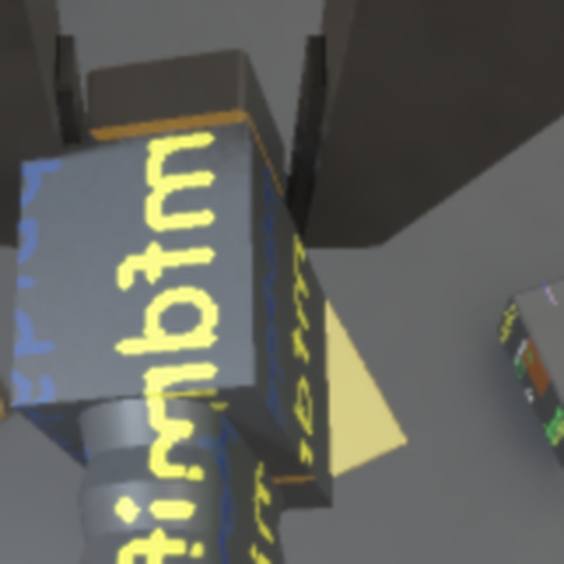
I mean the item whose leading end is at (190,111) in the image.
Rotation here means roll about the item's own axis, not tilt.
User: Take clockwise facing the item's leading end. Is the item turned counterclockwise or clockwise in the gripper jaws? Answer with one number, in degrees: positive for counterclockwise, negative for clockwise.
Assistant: -15
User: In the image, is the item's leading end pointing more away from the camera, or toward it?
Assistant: Away
